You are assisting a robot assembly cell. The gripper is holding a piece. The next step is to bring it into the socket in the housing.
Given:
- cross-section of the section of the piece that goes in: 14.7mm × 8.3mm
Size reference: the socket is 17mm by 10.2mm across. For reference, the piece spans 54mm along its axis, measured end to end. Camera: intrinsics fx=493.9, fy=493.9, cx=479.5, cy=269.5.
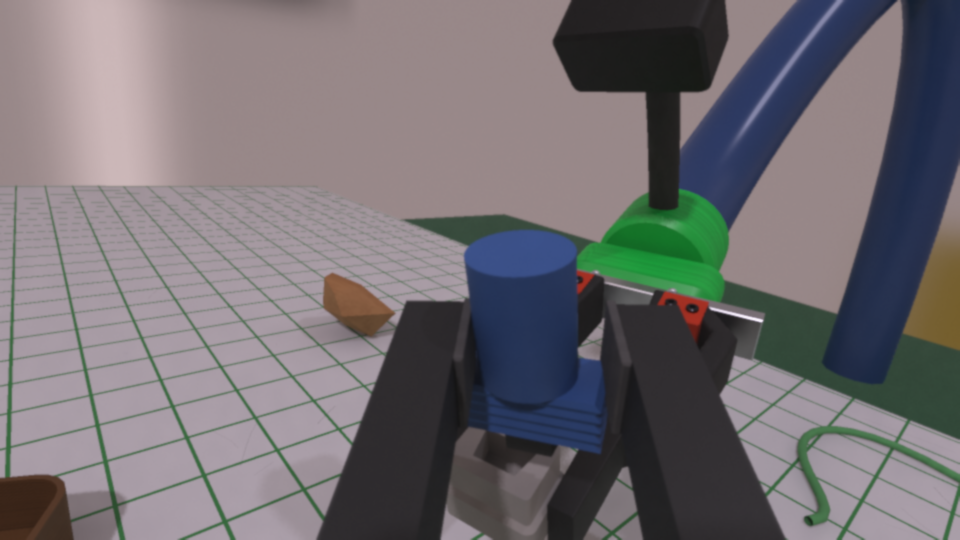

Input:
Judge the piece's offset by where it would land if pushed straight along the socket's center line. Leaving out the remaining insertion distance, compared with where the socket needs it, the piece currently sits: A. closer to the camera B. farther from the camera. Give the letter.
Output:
A
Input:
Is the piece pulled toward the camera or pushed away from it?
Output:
pulled
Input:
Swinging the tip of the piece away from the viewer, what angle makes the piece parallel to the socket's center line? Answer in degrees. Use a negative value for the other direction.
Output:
1
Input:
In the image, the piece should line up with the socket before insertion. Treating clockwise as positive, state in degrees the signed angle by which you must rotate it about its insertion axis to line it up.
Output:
+13°
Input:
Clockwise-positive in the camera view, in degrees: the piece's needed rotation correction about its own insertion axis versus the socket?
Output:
13°
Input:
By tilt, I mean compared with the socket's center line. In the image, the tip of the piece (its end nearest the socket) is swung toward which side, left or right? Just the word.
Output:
right
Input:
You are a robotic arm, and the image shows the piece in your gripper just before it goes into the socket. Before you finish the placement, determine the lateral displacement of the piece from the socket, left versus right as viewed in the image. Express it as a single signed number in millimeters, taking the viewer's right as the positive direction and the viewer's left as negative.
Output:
+8.2 mm
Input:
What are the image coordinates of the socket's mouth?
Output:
(502, 452)
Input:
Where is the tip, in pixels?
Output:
(533, 440)
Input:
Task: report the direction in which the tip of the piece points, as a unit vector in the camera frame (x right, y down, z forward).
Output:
[0.10, 0.88, 0.47]
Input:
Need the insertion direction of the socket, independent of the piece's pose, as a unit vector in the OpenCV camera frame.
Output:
[0.06, 0.87, 0.49]
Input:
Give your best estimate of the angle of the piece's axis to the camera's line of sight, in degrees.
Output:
43°
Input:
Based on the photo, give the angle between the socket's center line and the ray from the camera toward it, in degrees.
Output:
40°
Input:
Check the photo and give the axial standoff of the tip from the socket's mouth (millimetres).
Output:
10.6 mm
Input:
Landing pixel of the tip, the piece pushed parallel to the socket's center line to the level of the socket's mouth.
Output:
(533, 468)
